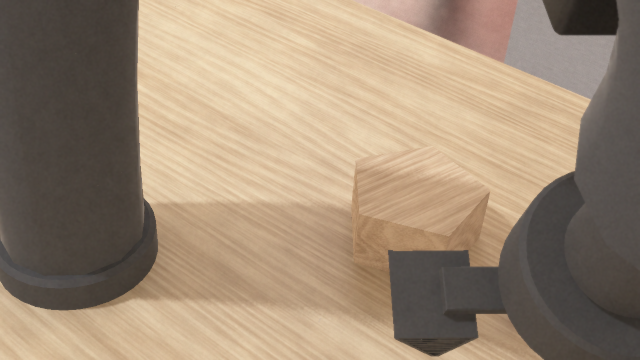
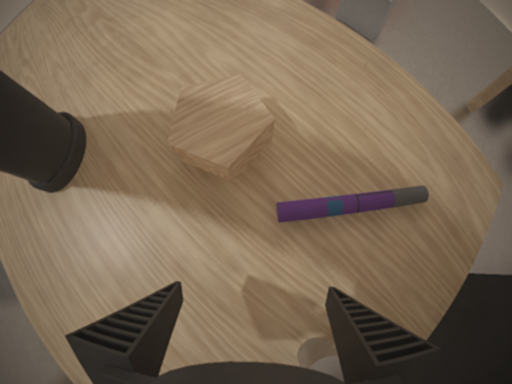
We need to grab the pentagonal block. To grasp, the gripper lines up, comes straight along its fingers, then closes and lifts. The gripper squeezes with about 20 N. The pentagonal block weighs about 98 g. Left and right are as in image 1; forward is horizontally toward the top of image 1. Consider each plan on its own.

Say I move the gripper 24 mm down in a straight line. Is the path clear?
Yes.

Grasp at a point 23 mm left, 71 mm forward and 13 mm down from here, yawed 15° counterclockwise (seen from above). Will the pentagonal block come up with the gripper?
No.

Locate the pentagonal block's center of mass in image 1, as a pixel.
(413, 211)

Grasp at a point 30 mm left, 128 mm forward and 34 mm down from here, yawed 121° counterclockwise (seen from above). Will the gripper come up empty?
No

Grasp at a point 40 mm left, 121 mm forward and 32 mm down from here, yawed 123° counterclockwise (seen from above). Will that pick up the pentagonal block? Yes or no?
Yes

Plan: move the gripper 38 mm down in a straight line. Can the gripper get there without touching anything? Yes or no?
Yes

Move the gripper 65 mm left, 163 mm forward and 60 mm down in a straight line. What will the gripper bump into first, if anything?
The pentagonal block

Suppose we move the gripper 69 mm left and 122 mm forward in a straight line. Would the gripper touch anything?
No.
